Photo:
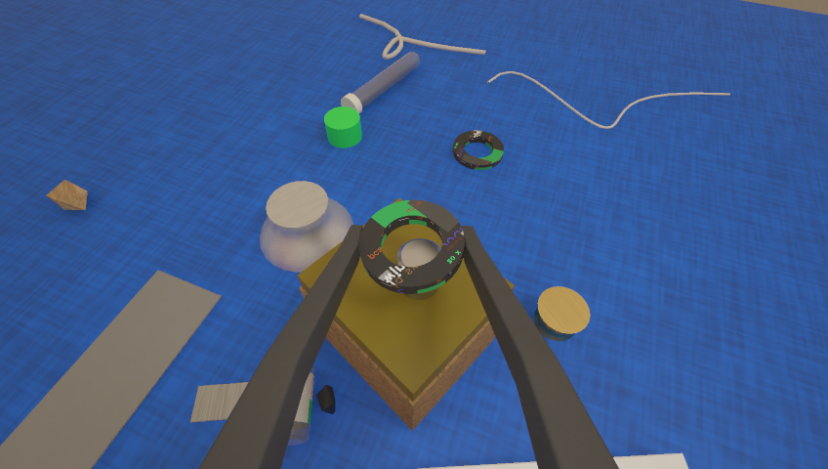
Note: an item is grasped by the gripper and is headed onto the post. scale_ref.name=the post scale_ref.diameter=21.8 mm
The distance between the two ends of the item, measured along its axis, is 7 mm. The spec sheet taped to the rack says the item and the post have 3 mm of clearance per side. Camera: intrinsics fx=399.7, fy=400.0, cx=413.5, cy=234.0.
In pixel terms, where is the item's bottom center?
(412, 248)

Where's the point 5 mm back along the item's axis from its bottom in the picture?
(411, 242)

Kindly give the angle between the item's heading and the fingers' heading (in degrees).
64

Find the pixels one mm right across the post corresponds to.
2.2

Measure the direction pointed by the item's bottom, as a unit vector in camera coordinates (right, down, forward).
[0.06, 0.59, 0.81]

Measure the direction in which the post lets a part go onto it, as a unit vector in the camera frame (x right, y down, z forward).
[-0.01, 0.58, 0.81]

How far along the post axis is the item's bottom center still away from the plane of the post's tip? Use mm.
5.1 mm

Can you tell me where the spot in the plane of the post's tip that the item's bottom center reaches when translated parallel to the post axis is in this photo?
(412, 254)
